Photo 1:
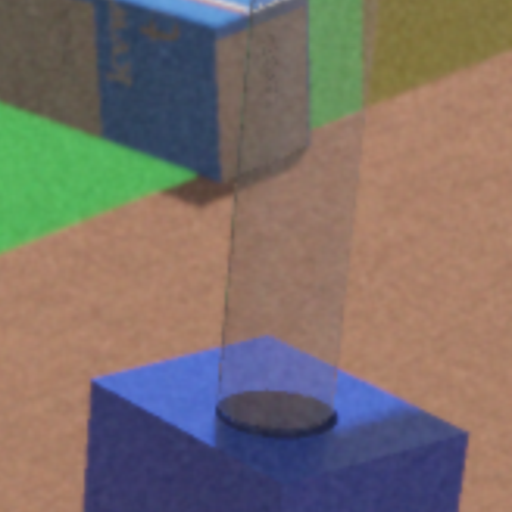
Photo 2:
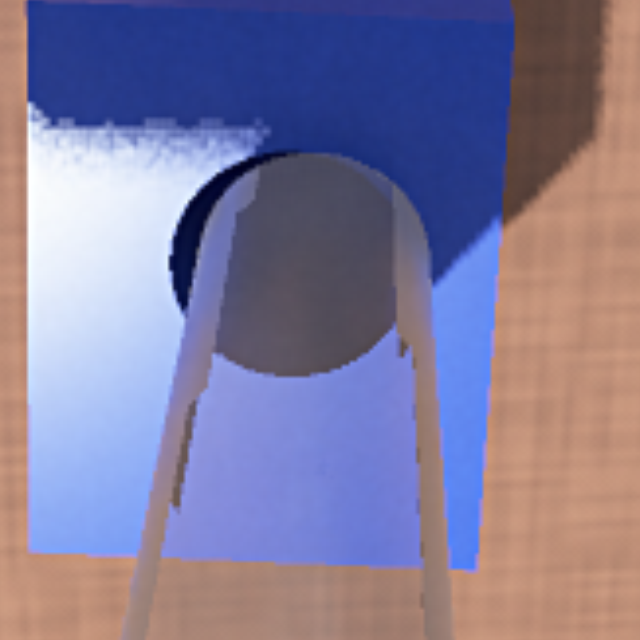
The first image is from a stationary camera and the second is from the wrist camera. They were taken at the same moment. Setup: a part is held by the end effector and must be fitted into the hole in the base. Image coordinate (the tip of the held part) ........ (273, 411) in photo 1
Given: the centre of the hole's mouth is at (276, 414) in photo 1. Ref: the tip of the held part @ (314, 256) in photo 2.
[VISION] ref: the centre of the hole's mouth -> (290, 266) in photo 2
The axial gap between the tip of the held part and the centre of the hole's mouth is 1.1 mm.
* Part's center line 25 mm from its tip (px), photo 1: (291, 229)
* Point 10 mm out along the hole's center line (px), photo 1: (283, 343)
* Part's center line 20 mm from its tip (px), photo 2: (306, 380)
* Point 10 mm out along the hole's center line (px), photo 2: (284, 324)
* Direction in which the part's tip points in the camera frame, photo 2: [0.00, -0.34, 0.94]
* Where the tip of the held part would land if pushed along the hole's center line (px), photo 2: (315, 250)
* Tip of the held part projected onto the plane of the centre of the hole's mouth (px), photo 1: (272, 419)
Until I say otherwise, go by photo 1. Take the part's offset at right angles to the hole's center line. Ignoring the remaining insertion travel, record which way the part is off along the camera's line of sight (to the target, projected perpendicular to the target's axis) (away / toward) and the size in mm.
Toward, 2 mm
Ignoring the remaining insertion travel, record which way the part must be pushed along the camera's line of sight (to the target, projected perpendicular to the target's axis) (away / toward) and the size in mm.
Away, 2 mm
